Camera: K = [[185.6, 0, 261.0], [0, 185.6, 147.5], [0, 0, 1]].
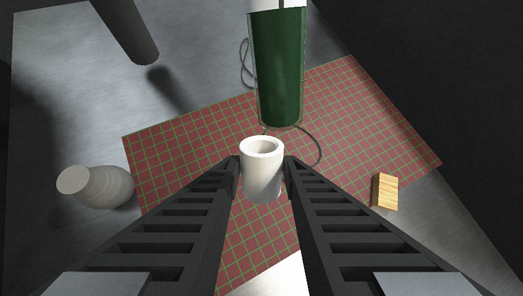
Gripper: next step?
Tilt the gripped piece's rear end 5 degrees right and 4 degrees away from the camera, pivoting on its leading end. Move the gripped piece 7 mm left and 29 mm away from the camera. Then guide it straight in.
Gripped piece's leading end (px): [280, 121]
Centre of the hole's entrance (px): [261, 144]
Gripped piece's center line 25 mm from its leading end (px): [276, 31]
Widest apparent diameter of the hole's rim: 30 px
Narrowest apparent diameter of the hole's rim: 14 px
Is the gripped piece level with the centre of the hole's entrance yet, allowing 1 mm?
No
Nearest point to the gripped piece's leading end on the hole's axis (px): [261, 97]
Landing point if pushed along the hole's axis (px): [277, 181]
